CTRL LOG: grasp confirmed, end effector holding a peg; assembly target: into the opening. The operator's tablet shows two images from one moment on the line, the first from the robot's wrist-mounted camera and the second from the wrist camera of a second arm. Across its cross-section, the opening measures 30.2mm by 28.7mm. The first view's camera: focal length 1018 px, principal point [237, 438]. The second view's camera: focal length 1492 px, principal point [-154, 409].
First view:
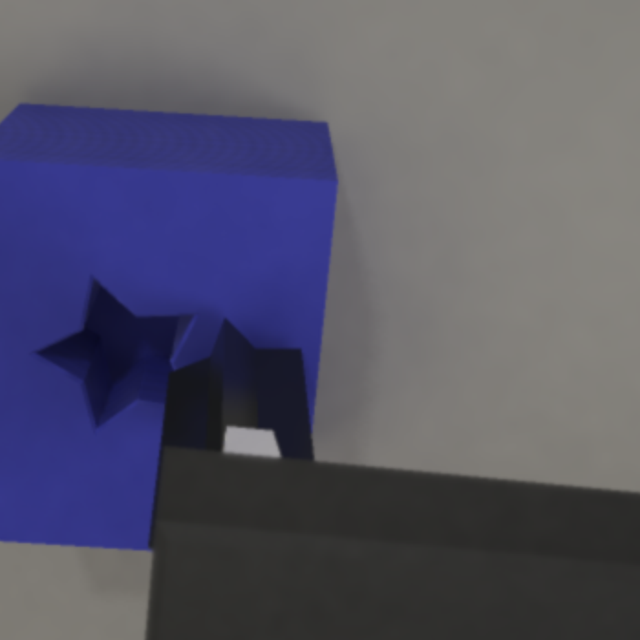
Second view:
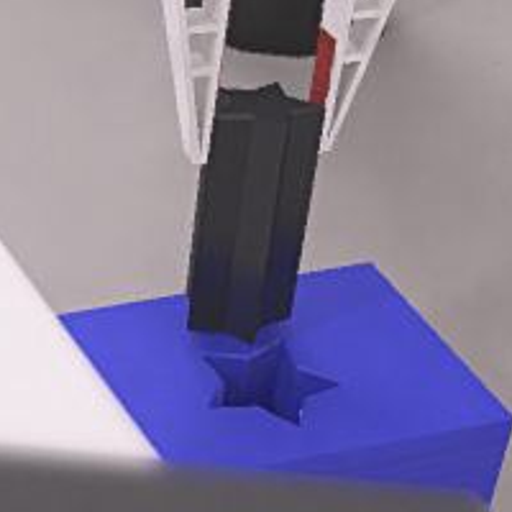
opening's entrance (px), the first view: [121, 359]
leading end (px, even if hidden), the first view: [239, 377]
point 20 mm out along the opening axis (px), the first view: [105, 413]
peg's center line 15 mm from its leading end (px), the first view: [239, 420]
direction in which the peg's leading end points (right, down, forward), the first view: [0.00, -0.53, 0.85]
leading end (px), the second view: [231, 317]
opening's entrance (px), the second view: [266, 380]
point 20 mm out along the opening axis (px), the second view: [278, 303]
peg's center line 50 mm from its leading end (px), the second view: [261, 111]
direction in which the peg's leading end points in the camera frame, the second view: [0.03, 0.81, 0.59]
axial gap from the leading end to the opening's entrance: 1.6 mm
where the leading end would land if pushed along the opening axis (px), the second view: [231, 323]
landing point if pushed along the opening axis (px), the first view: [239, 373]

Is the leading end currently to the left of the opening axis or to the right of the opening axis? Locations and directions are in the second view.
left

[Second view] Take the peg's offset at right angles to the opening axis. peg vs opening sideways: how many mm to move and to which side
9.2 mm, right

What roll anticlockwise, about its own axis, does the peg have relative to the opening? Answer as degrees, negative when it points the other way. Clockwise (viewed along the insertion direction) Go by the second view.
-3.6

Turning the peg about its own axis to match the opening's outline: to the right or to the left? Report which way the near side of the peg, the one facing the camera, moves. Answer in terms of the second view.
right

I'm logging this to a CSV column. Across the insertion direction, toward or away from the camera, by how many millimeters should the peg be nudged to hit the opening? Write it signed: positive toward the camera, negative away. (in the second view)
19.4

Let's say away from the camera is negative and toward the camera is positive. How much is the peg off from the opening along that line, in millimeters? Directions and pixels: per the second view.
-19.4 mm

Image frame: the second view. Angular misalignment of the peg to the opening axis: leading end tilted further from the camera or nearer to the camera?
nearer

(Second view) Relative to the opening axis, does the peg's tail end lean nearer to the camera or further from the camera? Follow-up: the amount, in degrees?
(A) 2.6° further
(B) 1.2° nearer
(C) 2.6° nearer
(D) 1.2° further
A

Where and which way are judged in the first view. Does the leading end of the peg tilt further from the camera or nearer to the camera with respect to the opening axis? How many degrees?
nearer, 1.3°

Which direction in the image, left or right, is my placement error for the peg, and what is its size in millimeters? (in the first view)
Right, 21.4 mm

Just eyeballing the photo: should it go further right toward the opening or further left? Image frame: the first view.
It should go further left.
